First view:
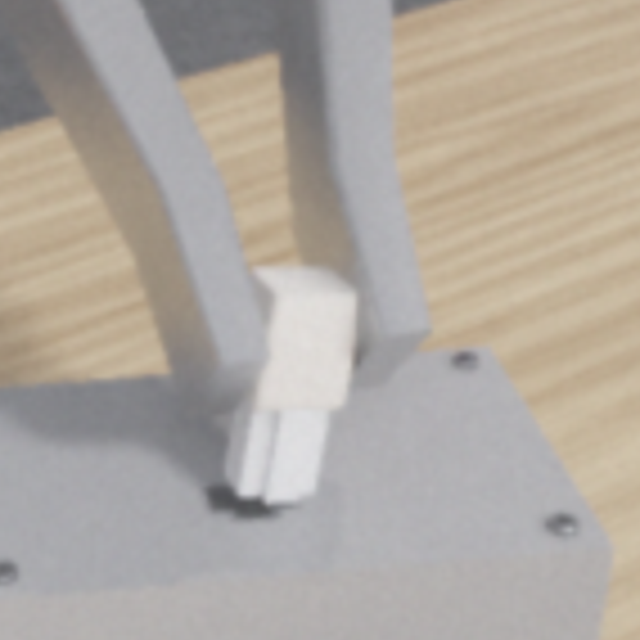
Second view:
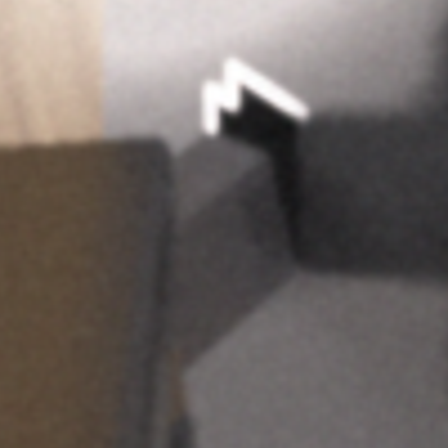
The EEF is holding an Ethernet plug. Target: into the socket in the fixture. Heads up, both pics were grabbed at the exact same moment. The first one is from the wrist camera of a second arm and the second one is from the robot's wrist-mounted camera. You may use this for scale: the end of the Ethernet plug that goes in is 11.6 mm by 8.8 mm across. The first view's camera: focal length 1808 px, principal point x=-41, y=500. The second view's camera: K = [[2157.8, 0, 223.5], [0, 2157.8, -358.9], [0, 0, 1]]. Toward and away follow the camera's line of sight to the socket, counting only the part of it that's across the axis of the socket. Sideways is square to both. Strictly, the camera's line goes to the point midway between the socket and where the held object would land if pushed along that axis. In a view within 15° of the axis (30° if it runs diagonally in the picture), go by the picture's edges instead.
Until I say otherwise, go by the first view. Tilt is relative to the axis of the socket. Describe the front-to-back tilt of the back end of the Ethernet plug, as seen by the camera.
Leaning away from the camera

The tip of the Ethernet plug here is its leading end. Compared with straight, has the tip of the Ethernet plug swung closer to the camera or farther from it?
closer

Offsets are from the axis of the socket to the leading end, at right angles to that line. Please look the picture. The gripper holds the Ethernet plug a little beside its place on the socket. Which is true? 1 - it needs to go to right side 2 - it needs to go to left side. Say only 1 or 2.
2

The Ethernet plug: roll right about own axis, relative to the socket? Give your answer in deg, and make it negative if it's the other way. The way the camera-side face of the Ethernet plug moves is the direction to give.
9

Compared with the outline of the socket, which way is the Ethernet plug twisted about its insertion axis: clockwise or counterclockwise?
It's twisted counterclockwise.

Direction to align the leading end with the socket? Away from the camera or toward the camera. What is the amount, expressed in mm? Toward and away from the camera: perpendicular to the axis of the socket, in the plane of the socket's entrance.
1 mm toward

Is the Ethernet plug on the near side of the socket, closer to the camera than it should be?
No

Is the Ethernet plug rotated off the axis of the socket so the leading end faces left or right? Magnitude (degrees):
7 deg left

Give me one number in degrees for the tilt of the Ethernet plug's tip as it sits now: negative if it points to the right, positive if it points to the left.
+7°
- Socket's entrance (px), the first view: x=248, y=496
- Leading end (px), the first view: x=268, y=485
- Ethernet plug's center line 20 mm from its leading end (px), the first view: x=290, y=361
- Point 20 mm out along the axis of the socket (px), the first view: x=251, y=379
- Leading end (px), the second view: x=254, y=200
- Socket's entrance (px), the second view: x=263, y=159
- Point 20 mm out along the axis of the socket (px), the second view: x=63, y=261
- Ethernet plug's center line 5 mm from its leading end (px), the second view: x=211, y=236
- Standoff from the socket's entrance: 1 mm
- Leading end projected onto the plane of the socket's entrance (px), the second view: x=266, y=194
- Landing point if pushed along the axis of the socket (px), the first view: x=268, y=492
